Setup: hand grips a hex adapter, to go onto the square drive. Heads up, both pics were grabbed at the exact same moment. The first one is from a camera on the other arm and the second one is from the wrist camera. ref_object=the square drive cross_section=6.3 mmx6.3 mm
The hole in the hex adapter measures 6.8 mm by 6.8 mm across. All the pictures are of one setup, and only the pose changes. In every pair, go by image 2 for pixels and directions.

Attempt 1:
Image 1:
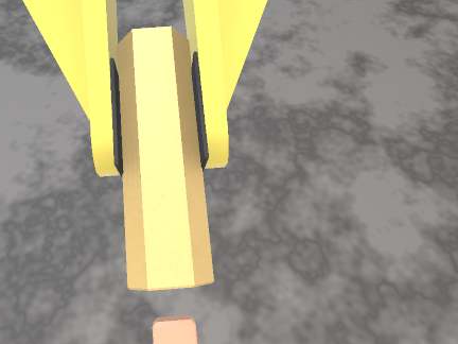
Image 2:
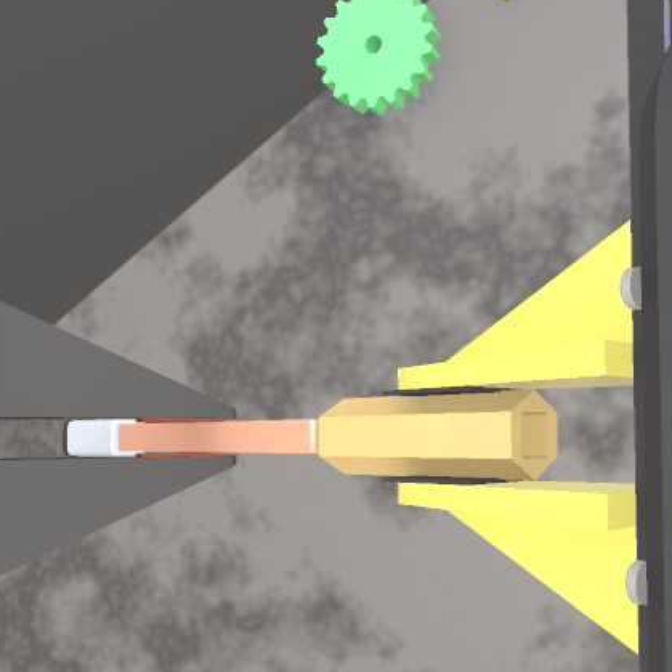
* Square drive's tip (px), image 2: (326, 436)

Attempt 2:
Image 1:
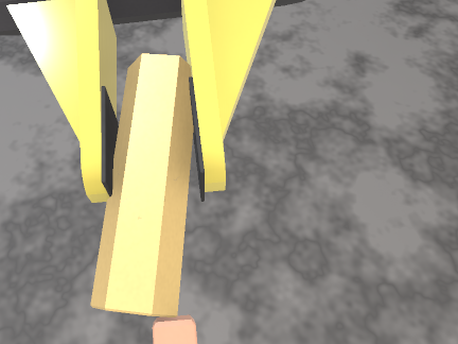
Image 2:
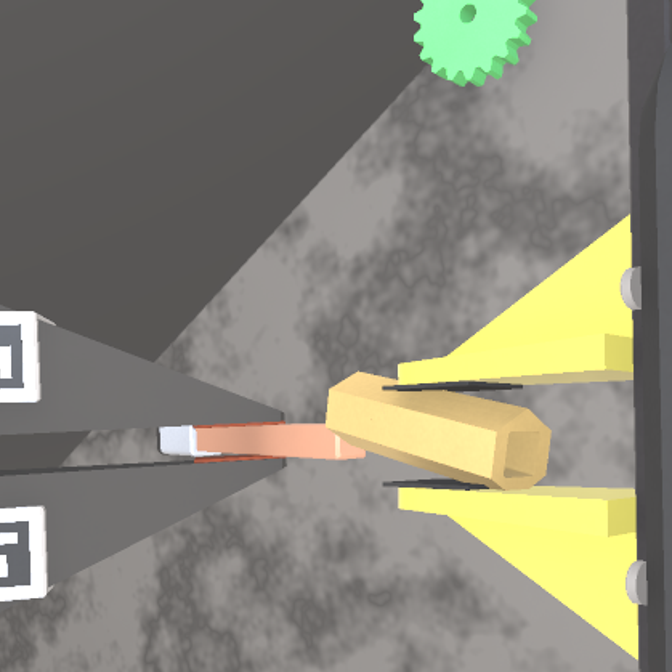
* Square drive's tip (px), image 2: (352, 441)
